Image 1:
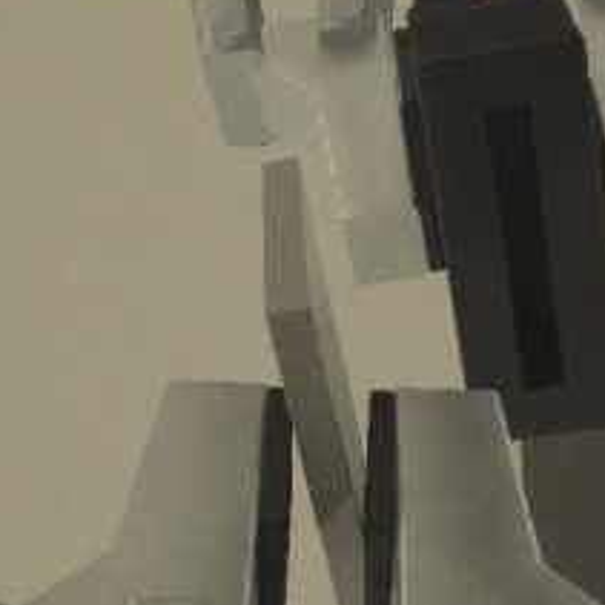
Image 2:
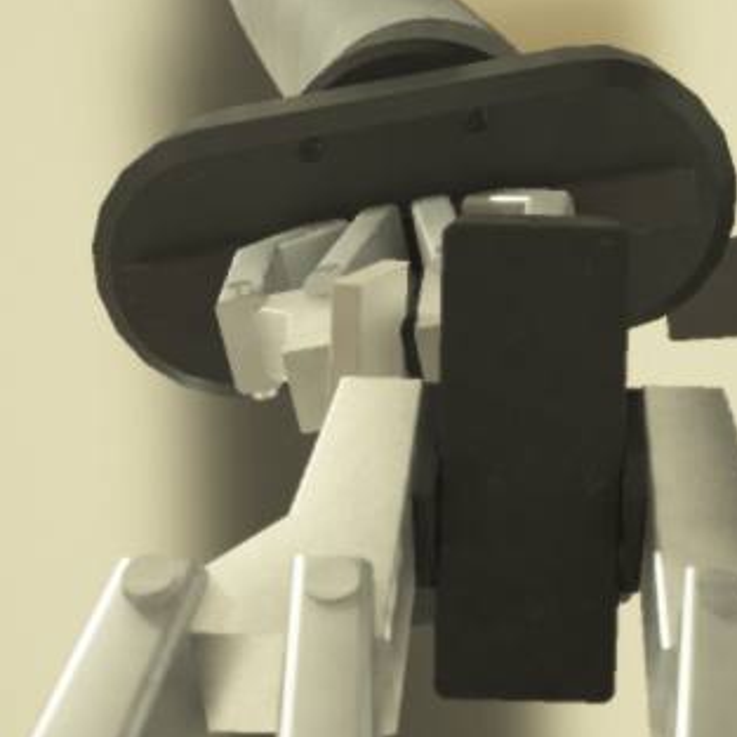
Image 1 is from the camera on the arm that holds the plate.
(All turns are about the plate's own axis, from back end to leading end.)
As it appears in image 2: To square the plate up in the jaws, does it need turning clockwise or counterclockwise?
counterclockwise

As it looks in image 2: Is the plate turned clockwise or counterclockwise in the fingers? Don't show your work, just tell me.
clockwise

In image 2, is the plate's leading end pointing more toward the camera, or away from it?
toward

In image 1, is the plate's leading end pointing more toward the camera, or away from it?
away

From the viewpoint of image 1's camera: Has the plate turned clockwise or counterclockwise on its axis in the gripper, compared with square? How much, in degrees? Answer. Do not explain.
counterclockwise, 13.3°
